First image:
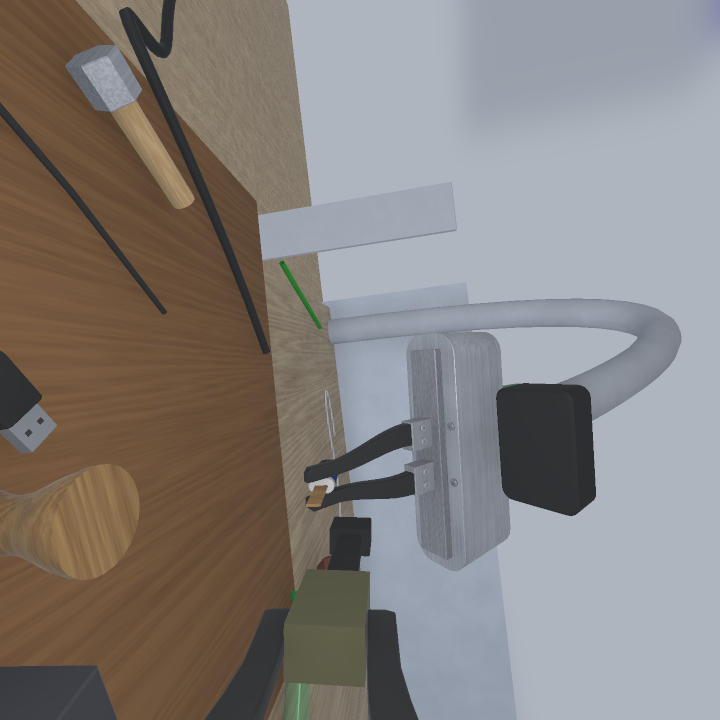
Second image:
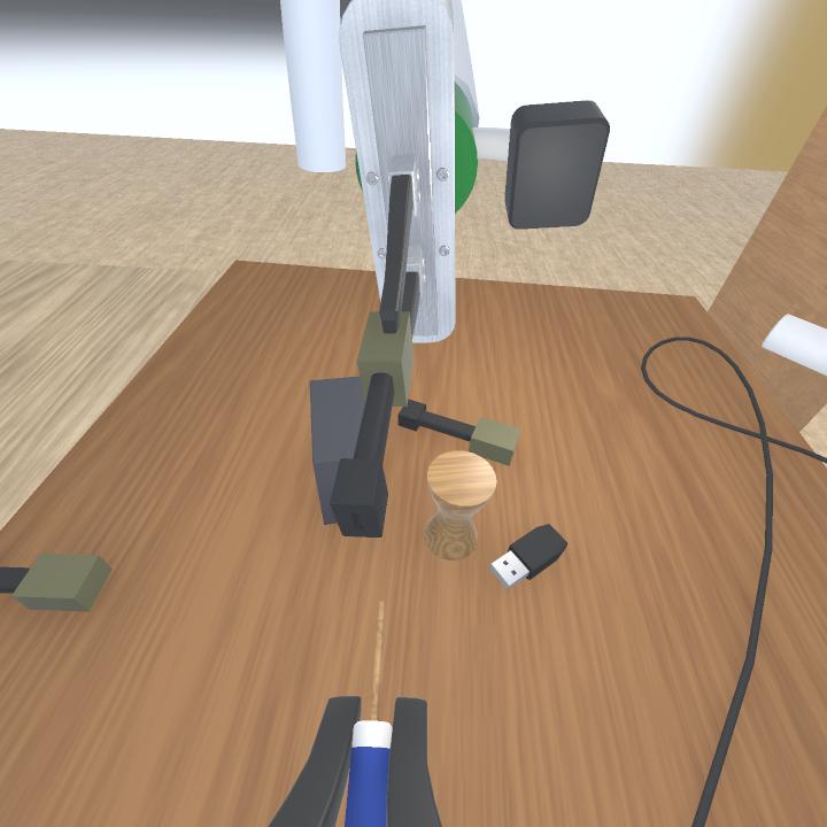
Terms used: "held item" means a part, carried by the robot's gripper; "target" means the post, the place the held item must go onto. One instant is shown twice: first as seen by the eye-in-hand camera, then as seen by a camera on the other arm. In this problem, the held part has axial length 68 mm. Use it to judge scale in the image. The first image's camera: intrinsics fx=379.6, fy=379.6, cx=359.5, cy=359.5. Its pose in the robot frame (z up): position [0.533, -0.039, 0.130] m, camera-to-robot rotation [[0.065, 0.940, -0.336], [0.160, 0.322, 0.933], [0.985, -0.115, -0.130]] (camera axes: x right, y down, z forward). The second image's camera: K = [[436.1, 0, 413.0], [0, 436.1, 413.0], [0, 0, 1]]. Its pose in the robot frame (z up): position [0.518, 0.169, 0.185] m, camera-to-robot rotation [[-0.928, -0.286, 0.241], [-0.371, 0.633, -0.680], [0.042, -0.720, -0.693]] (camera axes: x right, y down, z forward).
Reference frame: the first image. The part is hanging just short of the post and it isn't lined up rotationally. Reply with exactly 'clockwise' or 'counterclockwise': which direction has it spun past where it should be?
clockwise

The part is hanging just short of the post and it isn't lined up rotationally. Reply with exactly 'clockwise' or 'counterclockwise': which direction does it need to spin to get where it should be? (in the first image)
counterclockwise

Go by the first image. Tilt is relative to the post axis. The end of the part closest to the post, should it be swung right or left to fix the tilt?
It should be swung left.

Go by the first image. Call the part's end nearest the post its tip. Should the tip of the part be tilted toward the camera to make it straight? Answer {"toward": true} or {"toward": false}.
{"toward": true}
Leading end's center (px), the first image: (352, 529)
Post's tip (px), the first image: (313, 505)
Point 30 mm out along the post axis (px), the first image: (298, 539)
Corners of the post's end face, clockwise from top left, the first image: (305, 504), (320, 503), (320, 506), (306, 507)
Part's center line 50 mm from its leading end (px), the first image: (335, 605)
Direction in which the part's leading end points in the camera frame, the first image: [0.07, 0.04, 1.00]
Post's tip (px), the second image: (382, 605)
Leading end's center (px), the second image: (356, 521)
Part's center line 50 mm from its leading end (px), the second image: (385, 371)
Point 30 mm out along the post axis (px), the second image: (390, 493)
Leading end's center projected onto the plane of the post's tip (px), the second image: (350, 576)
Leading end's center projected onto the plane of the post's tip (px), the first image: (354, 515)
